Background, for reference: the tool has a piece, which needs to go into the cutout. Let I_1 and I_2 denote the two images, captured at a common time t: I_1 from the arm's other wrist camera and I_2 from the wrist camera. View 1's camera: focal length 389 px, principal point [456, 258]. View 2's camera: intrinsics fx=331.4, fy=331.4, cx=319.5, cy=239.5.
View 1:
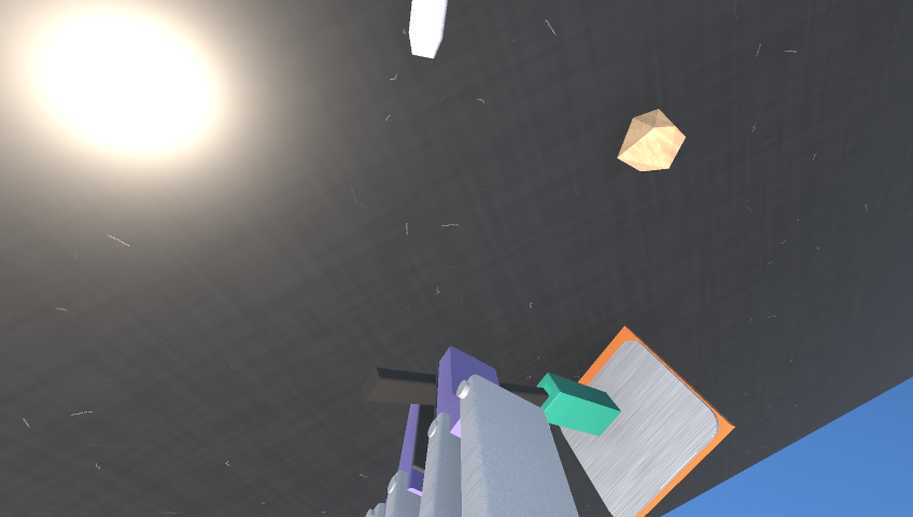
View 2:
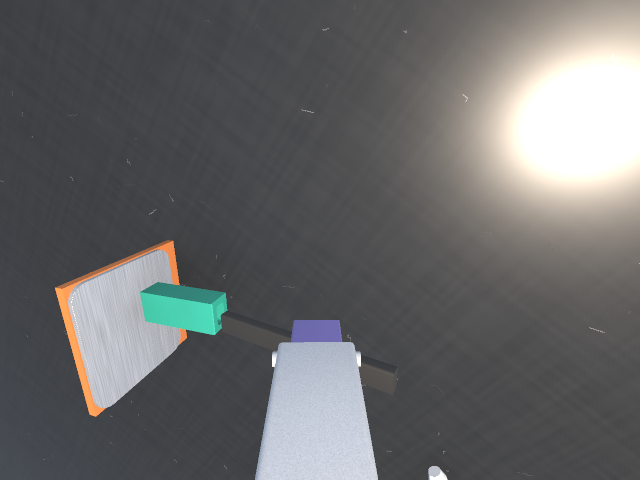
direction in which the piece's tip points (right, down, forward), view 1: [0.74, 0.28, 0.61]
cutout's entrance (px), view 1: [542, 395]
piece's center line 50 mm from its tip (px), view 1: [460, 392]
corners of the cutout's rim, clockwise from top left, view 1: [546, 381], [552, 392], [538, 409], [532, 398]

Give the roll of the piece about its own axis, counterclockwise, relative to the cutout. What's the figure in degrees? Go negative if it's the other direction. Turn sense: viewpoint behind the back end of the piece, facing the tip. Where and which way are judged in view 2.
0

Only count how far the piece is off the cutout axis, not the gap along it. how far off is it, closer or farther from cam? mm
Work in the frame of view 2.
closer, 3.4 mm

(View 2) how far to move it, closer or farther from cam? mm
farther, 3.4 mm
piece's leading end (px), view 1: [539, 399]
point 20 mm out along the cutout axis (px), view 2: [254, 319]
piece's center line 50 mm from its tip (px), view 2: [308, 350]

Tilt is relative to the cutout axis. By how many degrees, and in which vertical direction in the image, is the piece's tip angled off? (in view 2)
7° up

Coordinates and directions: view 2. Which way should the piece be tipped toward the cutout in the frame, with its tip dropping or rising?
dropping

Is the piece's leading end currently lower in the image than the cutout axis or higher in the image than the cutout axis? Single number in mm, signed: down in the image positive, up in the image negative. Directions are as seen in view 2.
3.4
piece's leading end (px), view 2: [225, 321]
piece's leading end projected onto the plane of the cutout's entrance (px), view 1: [548, 401]
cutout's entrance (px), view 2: [220, 313]
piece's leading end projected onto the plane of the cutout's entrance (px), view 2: [215, 319]

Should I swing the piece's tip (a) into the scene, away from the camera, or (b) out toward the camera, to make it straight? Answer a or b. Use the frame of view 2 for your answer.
b

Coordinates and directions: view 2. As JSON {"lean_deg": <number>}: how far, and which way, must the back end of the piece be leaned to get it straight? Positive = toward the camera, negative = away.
{"lean_deg": -10}
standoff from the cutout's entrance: 5.7 mm
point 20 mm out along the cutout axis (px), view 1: [511, 386]

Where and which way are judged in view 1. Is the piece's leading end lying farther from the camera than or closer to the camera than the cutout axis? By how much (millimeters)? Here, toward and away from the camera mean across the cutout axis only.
closer, 4.4 mm

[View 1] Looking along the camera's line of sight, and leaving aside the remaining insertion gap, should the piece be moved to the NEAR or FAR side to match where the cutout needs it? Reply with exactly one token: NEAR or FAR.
FAR
